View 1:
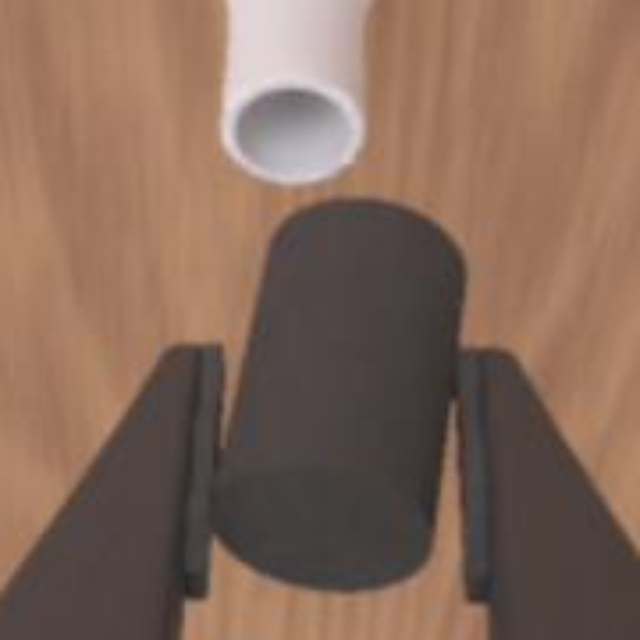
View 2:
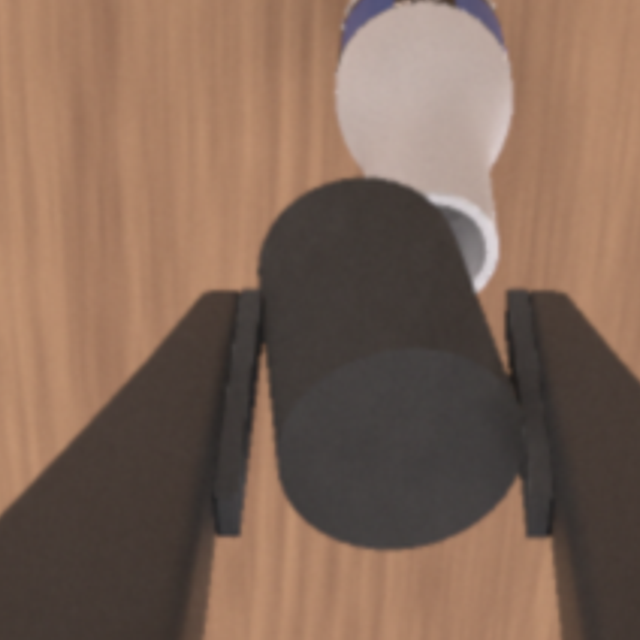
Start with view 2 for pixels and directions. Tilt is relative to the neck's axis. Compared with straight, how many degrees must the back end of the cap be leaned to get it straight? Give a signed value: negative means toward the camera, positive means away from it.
+2°

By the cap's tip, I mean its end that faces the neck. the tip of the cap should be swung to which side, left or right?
right

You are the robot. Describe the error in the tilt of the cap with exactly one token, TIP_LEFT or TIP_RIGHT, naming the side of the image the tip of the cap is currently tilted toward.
TIP_LEFT

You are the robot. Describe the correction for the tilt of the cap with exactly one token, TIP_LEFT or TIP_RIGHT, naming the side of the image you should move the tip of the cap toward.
TIP_RIGHT

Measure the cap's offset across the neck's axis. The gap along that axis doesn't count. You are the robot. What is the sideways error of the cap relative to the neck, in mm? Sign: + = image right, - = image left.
-7.2 mm

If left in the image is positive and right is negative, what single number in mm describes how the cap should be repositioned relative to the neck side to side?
-7.2 mm

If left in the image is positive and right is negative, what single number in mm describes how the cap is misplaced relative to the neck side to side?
+7.2 mm

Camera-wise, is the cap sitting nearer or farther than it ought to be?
nearer
